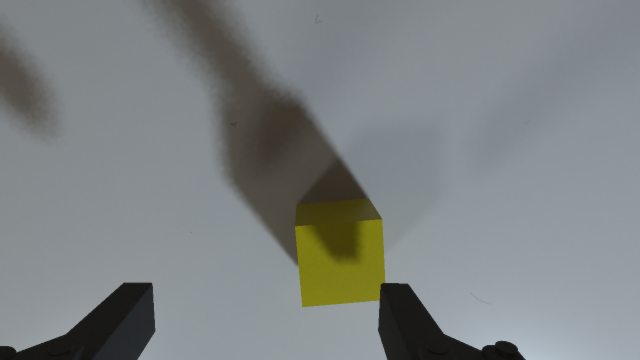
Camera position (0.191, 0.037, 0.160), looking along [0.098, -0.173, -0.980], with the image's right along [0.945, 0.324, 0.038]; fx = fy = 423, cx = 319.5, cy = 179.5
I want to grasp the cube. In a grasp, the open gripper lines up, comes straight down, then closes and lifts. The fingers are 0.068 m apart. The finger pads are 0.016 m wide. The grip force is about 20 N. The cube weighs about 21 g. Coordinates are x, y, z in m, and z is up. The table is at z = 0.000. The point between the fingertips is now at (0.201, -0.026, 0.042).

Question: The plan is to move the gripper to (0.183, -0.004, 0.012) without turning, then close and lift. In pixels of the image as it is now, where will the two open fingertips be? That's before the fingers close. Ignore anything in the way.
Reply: (150, 198) and (340, 200)

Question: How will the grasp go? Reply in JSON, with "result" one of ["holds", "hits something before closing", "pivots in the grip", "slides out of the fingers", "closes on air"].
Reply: {"result": "hits something before closing"}
